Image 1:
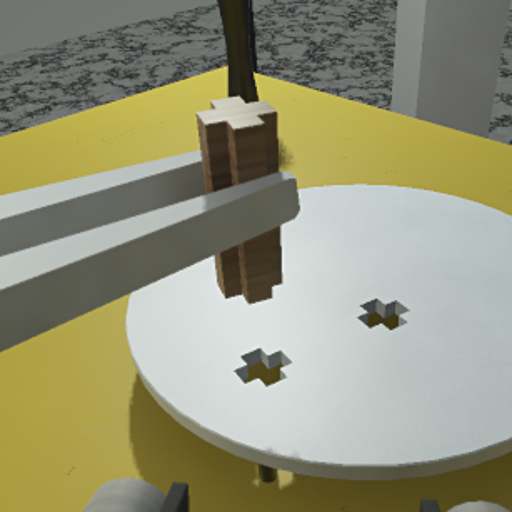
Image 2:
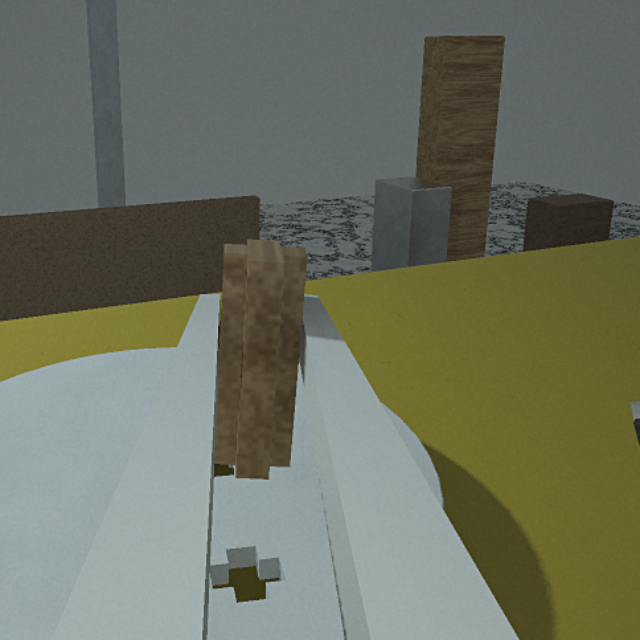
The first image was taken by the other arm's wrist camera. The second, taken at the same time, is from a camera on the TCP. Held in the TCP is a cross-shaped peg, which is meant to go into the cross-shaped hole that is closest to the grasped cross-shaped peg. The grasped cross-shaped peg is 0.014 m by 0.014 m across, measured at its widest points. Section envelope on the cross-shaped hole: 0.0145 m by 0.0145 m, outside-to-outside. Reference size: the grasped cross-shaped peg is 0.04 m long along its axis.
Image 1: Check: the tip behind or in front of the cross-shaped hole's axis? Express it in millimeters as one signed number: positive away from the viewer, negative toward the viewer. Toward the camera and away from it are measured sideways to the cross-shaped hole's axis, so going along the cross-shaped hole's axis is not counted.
-1.2
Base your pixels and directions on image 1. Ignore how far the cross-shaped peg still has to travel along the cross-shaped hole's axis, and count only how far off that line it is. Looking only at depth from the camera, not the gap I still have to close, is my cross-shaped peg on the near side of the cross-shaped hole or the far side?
It's on the near side.
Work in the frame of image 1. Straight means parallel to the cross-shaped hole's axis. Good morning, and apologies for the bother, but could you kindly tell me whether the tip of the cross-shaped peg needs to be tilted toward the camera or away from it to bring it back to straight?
Toward
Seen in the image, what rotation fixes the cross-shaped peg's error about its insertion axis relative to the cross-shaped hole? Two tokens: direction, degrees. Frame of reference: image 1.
anticlockwise 9
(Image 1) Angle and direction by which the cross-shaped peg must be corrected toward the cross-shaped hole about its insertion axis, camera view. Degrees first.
9° counterclockwise
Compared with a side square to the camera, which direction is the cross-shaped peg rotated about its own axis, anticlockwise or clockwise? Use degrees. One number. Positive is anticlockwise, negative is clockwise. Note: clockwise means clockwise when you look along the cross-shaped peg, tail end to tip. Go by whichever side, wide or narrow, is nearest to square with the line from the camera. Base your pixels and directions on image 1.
17
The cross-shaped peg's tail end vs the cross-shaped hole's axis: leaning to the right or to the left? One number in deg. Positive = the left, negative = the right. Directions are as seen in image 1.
-2
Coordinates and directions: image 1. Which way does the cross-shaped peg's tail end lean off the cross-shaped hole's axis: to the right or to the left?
right
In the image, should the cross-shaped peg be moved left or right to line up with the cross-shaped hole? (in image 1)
Right
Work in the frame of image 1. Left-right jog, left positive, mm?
-1.1 mm
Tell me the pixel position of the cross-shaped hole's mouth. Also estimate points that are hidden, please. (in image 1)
[263, 366]
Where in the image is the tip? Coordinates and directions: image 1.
[250, 284]
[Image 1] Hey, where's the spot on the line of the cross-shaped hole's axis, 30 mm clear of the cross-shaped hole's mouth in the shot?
[253, 269]
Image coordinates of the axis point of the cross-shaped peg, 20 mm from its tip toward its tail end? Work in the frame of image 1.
[244, 207]
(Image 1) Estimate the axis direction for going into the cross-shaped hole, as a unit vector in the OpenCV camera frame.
[0.04, 0.74, 0.67]
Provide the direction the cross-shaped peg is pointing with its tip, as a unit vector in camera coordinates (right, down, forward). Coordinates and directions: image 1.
[0.01, 0.71, 0.71]
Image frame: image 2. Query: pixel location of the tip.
[251, 456]
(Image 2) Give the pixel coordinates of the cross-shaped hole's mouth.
[246, 572]
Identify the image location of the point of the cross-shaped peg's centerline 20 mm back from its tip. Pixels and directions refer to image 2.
[257, 357]
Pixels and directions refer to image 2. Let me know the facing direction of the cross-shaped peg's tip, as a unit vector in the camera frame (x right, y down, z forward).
[-0.05, 0.97, 0.25]
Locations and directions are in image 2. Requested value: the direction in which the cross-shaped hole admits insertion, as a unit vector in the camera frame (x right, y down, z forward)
[0.01, 0.97, 0.26]
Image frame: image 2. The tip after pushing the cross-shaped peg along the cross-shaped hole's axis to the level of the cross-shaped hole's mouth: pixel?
[251, 577]
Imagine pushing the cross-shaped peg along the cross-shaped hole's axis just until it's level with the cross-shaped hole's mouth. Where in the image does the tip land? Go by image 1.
[259, 370]
